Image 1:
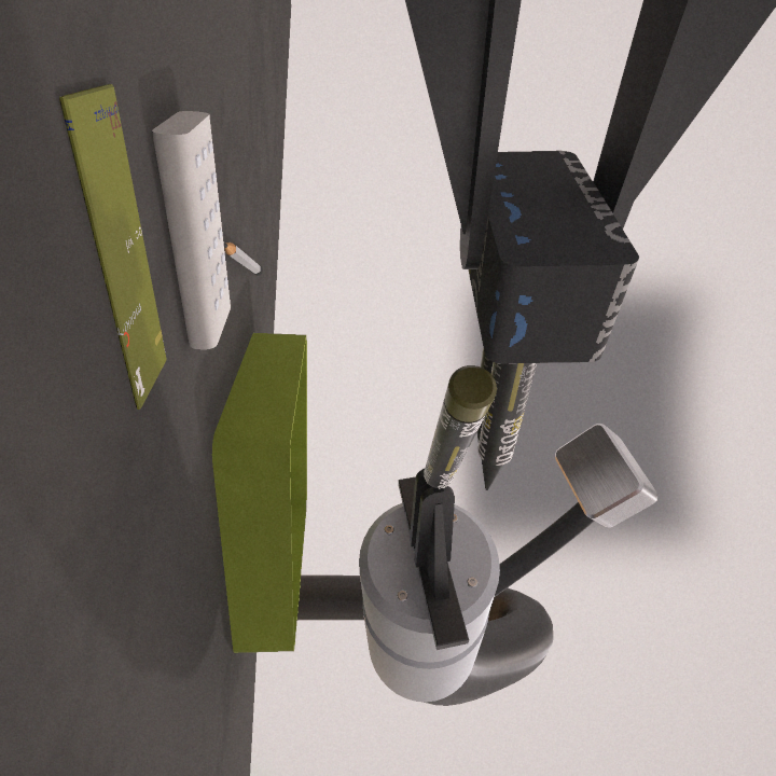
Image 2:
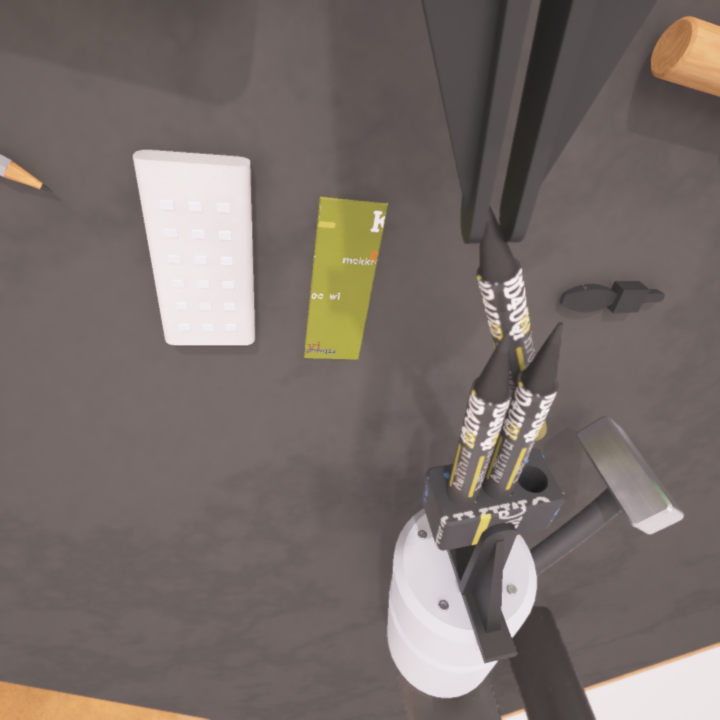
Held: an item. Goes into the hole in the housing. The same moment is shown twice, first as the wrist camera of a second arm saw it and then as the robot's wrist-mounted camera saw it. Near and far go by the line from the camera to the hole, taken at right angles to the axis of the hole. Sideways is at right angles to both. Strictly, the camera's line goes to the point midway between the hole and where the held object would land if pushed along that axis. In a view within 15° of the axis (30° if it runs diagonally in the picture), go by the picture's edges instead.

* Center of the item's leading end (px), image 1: (473, 385)
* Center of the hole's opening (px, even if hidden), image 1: (541, 336)
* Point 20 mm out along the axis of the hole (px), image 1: (525, 398)
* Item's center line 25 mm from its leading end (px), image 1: (458, 422)
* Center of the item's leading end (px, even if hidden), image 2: (531, 430)
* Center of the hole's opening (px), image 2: (532, 479)
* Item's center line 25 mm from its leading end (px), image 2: (523, 393)
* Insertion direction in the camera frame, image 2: [0.02, 0.68, 0.73]
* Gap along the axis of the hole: 12 mm
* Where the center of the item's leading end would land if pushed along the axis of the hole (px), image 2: (524, 446)
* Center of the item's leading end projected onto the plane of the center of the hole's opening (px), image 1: (478, 346)
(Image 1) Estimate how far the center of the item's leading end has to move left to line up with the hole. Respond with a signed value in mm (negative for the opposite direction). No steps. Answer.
-12
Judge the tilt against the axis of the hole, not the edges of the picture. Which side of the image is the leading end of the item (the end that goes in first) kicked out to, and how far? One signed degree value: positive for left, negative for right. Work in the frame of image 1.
-7°
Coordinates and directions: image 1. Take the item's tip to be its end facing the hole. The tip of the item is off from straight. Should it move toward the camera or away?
away
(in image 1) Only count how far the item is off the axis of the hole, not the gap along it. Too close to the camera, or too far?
Too close.
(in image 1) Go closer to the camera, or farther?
Farther.
